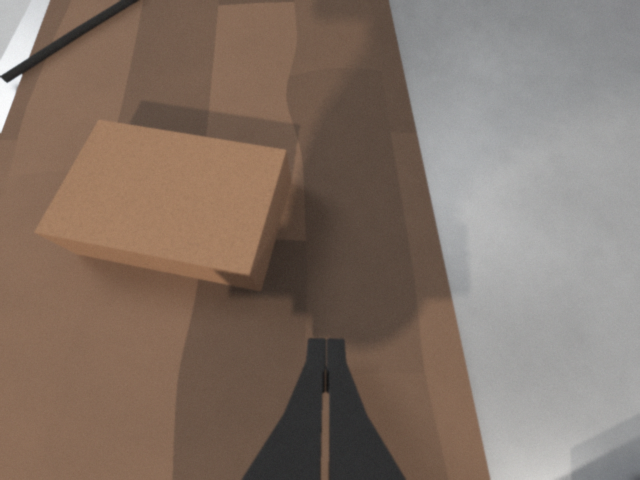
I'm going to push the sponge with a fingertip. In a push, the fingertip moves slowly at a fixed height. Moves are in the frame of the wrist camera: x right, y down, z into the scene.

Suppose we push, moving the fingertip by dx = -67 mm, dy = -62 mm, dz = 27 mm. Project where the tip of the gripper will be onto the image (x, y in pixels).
(195, 213)

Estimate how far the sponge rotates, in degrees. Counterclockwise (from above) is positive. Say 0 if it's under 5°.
0

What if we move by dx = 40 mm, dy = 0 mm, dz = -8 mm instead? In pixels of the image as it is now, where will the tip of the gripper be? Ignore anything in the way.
(422, 356)

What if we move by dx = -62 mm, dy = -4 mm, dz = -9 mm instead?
(177, 346)

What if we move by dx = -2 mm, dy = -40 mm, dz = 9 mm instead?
(321, 257)

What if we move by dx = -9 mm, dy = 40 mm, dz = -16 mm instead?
(305, 463)
